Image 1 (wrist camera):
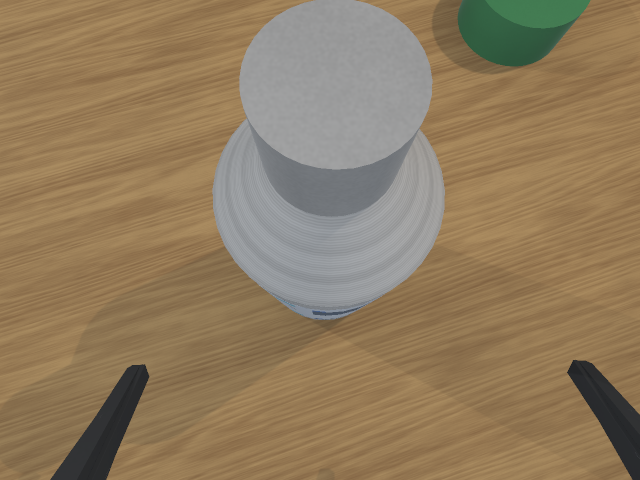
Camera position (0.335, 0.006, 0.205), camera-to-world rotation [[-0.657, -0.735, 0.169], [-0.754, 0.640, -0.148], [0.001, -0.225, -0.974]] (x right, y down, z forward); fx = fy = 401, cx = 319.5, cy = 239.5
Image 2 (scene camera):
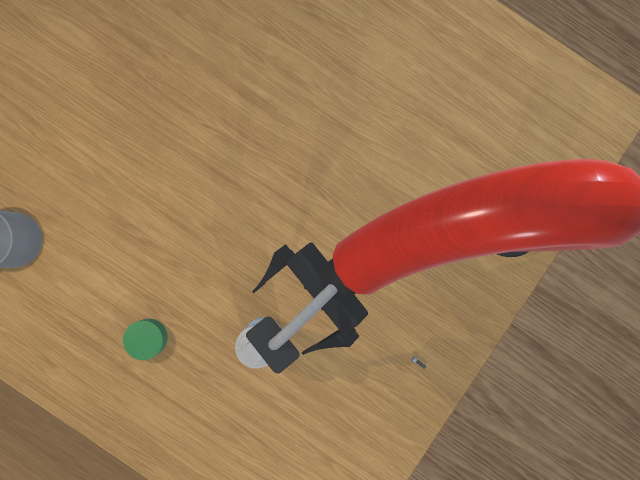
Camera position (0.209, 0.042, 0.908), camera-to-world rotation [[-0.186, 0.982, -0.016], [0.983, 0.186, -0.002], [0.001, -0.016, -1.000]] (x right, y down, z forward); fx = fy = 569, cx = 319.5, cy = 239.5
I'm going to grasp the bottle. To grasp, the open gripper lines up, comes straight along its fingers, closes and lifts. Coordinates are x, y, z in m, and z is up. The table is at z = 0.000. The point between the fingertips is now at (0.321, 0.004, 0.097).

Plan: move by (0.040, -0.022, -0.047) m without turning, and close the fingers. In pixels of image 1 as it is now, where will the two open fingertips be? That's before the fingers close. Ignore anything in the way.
(185, 241) and (458, 238)

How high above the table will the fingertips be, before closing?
0.051 m

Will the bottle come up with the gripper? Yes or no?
Yes
